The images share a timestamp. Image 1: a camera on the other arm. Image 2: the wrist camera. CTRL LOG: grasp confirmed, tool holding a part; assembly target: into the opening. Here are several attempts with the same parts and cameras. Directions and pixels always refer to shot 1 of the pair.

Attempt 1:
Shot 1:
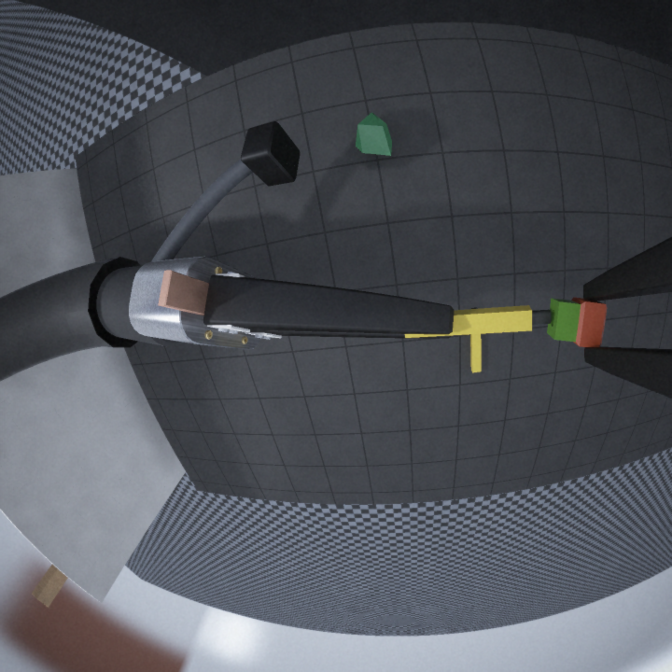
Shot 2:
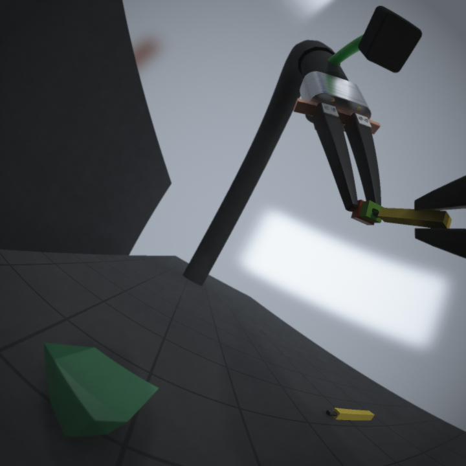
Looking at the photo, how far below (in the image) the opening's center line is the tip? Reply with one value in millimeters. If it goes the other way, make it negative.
-1
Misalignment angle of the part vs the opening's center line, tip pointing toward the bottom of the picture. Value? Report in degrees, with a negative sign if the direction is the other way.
-9
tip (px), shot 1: [550, 316]

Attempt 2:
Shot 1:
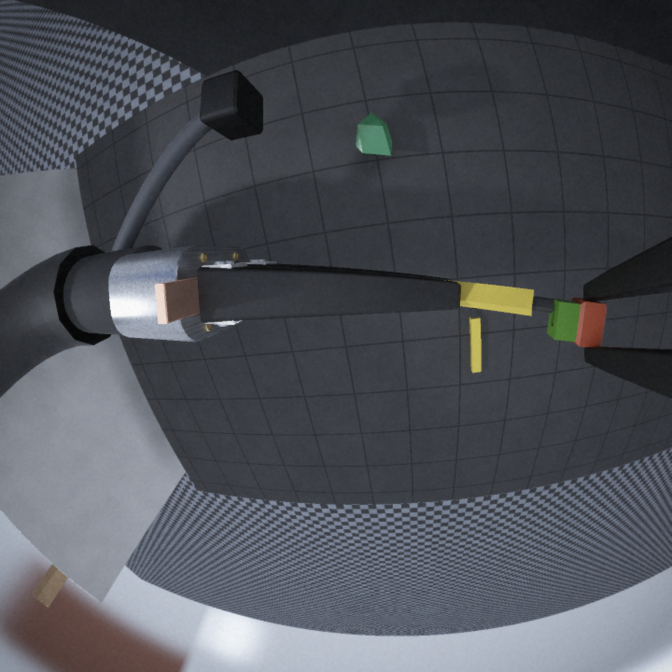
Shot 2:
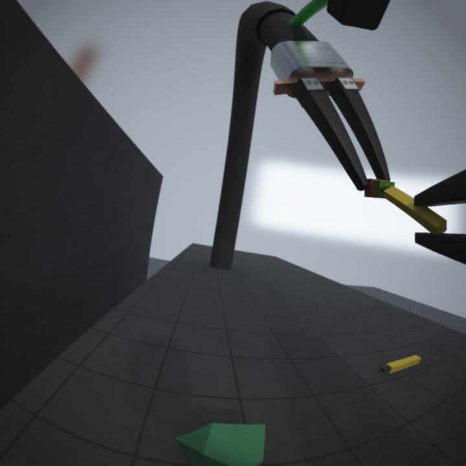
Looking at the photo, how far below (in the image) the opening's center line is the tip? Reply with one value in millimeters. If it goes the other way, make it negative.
-5
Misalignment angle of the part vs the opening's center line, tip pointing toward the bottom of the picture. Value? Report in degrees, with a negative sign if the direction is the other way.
+2
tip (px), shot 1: [552, 306]

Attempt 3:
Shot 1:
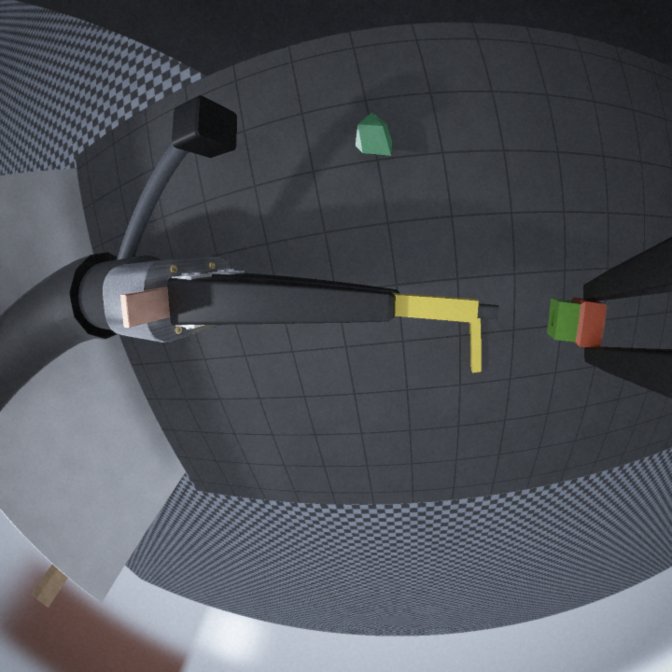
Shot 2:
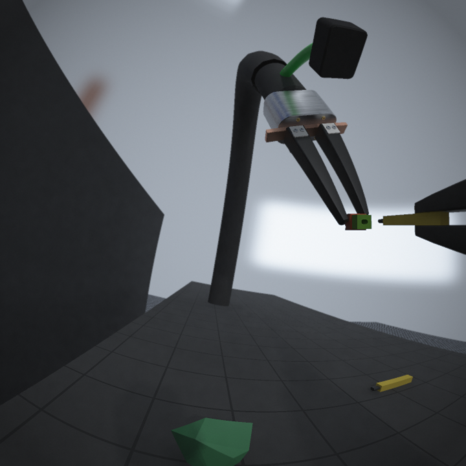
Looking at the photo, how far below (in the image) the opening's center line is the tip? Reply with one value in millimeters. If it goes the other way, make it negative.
0
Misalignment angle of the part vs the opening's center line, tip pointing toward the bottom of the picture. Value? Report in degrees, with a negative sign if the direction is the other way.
0
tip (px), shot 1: [498, 312]

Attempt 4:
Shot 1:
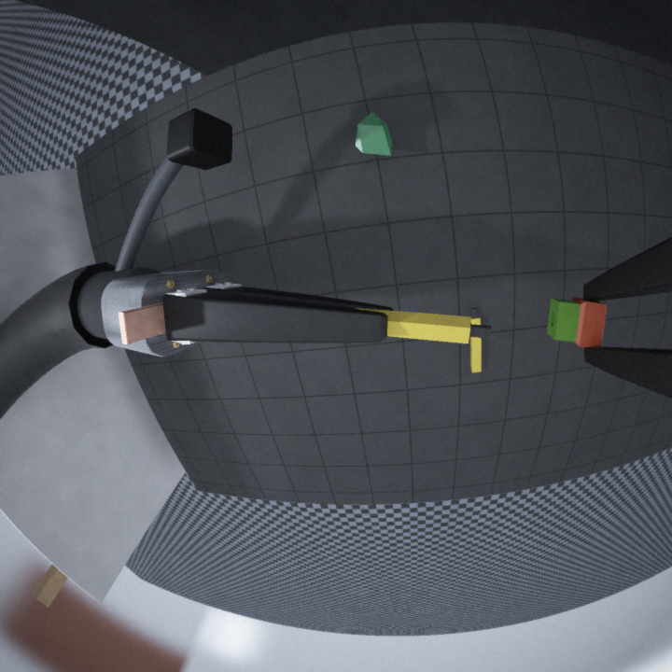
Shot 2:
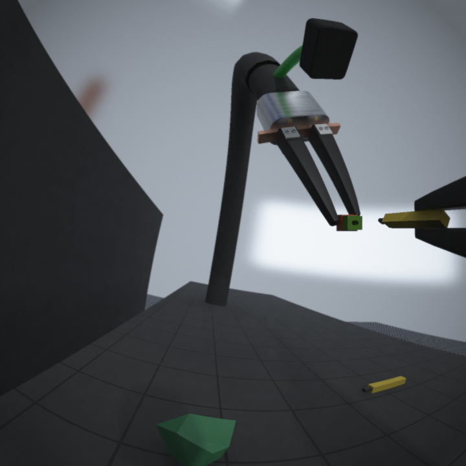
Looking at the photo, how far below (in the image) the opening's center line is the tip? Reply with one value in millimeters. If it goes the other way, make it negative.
+9
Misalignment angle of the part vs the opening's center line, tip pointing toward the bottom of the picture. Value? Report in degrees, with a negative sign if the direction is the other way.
0
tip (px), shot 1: [490, 332]

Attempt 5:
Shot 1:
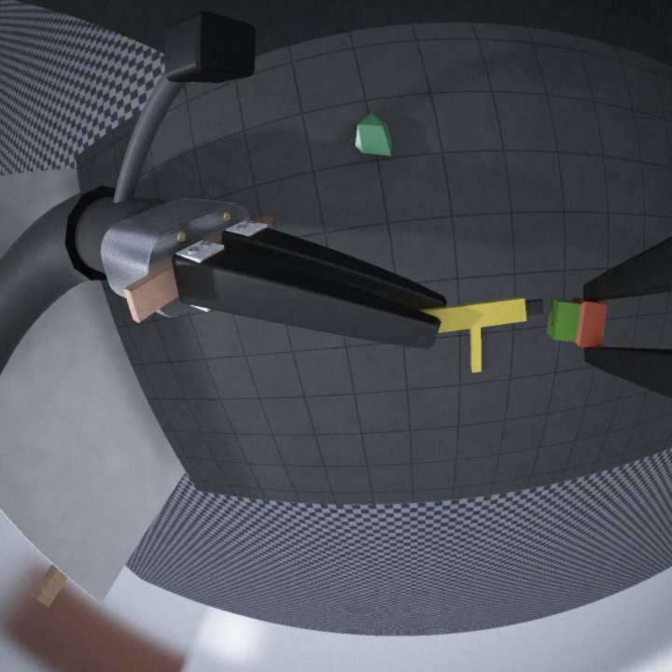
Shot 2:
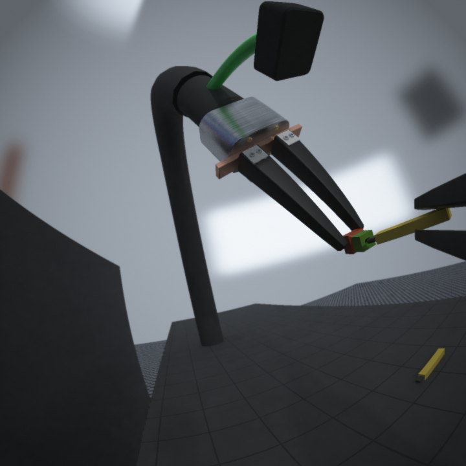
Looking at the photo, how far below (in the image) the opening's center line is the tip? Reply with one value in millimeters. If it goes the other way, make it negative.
-5
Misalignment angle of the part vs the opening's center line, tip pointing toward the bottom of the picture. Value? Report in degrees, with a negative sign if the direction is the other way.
-12
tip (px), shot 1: [542, 306]

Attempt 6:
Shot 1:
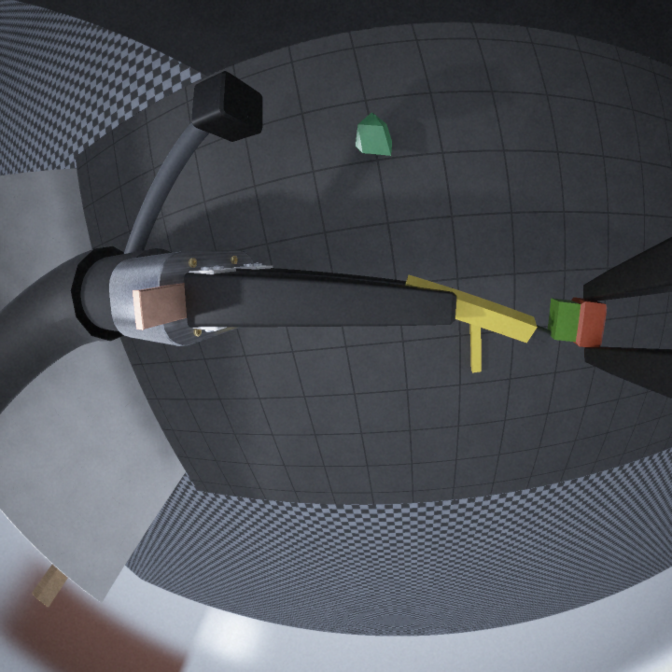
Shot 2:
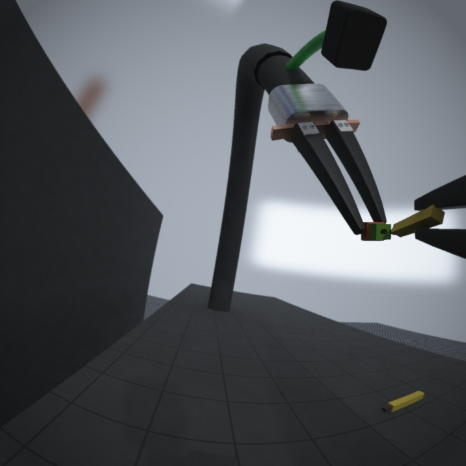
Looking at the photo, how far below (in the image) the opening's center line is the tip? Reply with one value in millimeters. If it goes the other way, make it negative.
+8
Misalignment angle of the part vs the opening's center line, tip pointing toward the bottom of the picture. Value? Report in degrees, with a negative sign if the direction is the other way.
+12
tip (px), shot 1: [547, 336]
